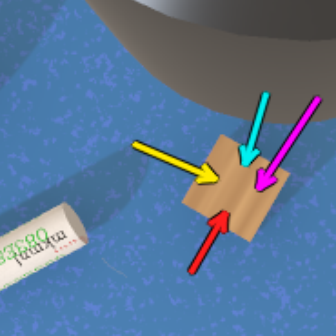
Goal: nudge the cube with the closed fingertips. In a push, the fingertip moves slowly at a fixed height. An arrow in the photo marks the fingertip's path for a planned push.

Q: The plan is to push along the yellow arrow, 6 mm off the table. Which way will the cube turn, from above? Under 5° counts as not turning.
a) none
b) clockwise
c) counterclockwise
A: a

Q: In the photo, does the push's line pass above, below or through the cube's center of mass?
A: Through it

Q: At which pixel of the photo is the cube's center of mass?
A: (237, 189)

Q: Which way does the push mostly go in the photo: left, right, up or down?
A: right

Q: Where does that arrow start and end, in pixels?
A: From (135, 144) to (215, 178)
